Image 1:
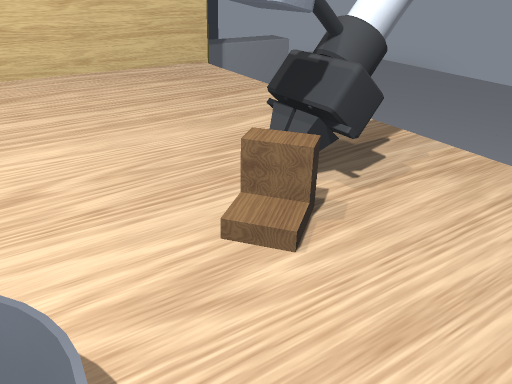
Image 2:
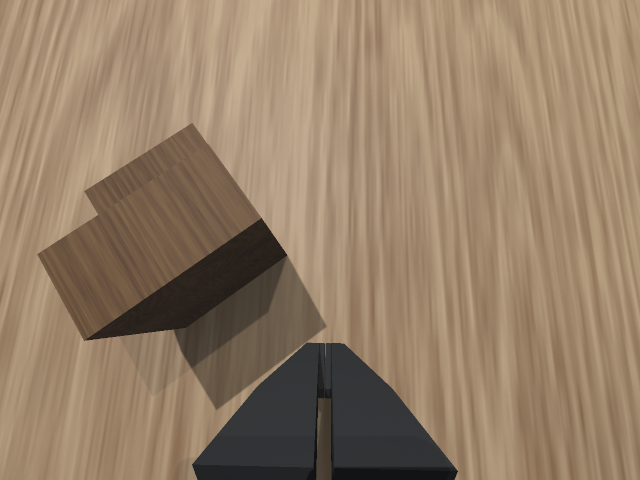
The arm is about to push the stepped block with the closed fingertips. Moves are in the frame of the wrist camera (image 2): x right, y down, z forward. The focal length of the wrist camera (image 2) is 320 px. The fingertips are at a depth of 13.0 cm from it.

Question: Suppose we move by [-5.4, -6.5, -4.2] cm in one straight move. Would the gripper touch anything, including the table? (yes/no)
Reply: yes
